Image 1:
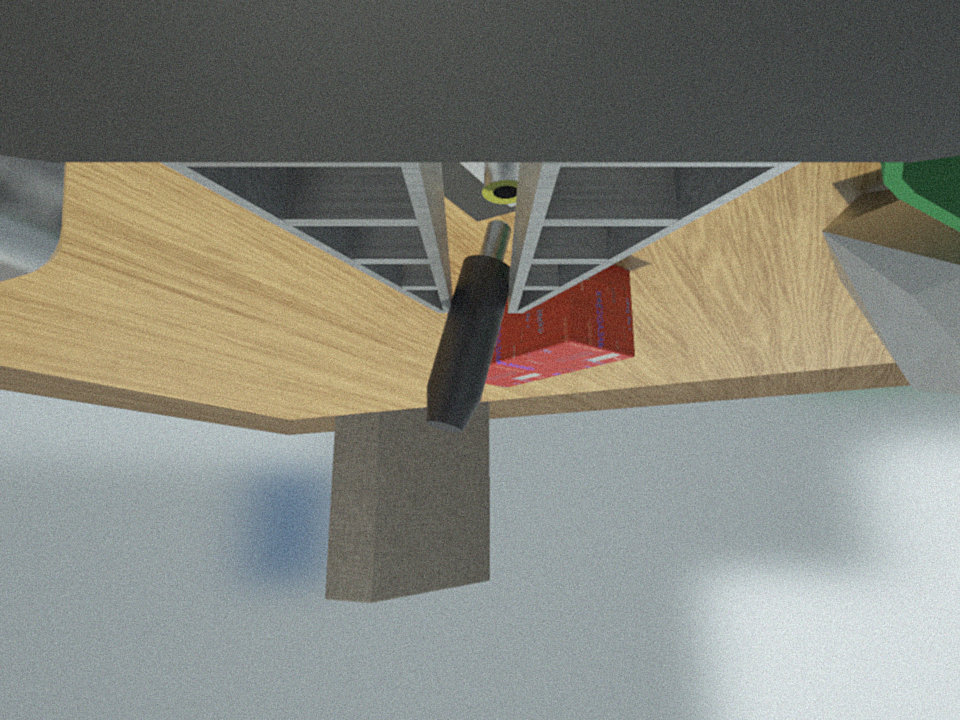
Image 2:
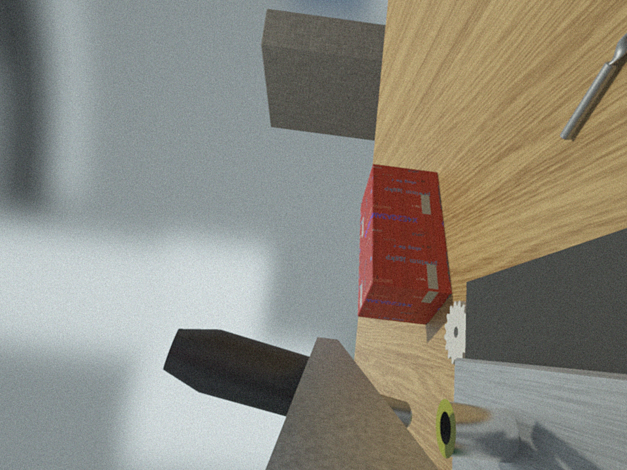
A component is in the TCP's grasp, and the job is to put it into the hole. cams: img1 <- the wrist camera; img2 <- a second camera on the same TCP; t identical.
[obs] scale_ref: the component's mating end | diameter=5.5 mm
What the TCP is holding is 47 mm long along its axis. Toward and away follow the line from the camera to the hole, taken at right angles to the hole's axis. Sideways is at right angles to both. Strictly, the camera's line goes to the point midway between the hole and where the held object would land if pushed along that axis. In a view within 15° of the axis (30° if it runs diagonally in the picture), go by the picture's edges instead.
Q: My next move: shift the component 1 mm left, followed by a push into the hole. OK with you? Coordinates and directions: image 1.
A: No. That move goes the wrong way. Swing the component's tail end 14° right and 5° farther from the camera, pivoting on its tip. Shift the component 1 mm right. Then push it straight in.

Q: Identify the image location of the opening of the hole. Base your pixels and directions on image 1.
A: [506, 192]

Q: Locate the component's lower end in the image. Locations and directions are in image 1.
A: [500, 224]

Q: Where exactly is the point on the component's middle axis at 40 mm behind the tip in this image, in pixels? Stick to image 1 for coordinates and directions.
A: [453, 395]

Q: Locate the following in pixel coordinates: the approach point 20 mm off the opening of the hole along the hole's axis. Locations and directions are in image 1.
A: [507, 276]

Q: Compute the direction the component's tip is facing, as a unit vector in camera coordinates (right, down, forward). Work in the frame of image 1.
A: [0.25, -0.92, 0.31]

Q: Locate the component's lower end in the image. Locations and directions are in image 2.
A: [407, 417]

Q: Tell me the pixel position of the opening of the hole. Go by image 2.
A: [445, 427]

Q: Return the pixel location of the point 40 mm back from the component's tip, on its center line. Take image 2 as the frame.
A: [207, 359]

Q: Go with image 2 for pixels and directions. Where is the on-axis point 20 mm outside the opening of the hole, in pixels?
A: [344, 416]

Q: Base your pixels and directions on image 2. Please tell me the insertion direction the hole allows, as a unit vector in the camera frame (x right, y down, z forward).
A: [0.99, 0.12, 0.02]

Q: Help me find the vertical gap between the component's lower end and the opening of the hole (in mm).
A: 8 mm

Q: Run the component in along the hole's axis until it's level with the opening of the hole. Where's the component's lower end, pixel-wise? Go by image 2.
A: [446, 422]

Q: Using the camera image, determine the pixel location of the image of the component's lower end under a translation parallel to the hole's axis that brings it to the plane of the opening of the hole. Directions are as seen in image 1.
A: [500, 192]

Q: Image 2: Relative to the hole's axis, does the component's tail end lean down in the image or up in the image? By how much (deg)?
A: Up, 8°

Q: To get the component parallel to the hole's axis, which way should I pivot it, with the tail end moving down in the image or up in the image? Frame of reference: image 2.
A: Down
